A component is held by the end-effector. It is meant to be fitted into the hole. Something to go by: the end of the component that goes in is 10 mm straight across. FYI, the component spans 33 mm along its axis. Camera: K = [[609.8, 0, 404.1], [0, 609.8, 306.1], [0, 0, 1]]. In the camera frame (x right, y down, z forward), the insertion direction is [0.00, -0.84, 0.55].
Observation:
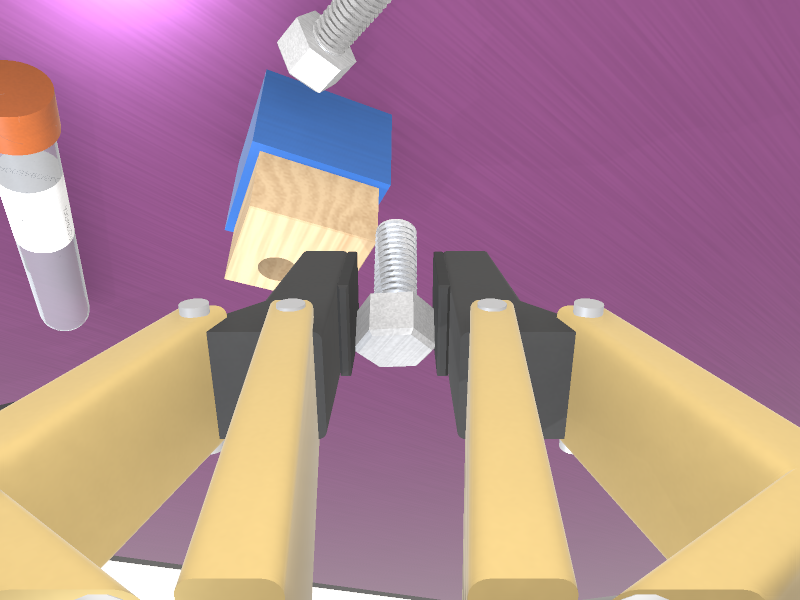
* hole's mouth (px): [277, 269]
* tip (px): [396, 231]
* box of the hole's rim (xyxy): [257, 257, 297, 280]
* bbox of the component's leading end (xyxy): [376, 218, 415, 243]
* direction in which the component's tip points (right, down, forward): [0.00, -0.84, 0.55]
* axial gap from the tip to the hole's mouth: 2.2 mm
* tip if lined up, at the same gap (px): [276, 275]
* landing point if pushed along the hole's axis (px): [396, 224]
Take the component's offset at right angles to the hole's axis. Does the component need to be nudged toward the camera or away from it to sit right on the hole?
Away from it
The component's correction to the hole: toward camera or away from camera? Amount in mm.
Away from camera, 22.7 mm.
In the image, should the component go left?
Yes
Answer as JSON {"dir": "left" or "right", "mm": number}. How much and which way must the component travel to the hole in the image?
{"dir": "left", "mm": 29.0}
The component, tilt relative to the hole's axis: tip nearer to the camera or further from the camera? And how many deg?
0°
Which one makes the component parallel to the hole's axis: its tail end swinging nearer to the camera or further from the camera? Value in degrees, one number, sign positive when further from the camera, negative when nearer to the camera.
0
